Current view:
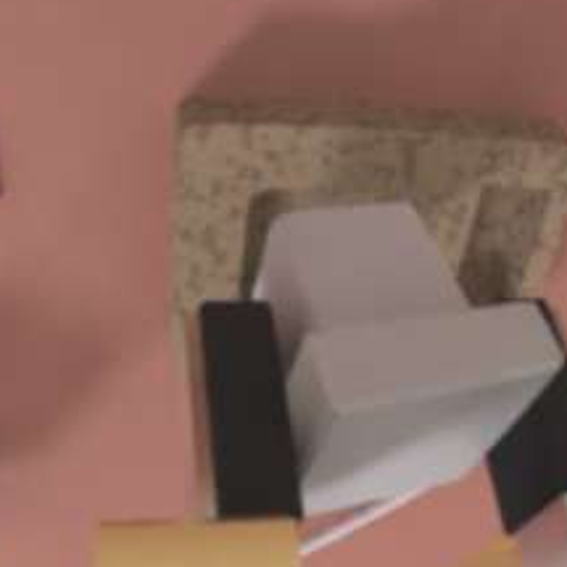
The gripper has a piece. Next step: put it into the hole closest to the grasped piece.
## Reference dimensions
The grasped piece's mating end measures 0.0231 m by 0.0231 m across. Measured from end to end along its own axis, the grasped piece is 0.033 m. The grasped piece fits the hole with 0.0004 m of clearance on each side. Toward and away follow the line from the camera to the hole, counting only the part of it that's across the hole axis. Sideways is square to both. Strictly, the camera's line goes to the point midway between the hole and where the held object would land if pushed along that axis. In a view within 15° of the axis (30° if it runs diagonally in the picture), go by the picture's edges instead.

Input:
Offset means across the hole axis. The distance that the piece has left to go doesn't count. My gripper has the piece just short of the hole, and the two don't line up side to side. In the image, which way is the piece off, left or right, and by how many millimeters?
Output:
Right, 2.2 mm
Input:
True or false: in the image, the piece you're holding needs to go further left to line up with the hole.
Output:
True
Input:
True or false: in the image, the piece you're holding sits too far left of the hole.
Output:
False
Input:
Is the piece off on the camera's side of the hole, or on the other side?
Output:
the camera's side
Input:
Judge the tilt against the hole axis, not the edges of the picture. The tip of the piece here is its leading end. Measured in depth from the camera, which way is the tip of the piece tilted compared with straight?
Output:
Toward the camera
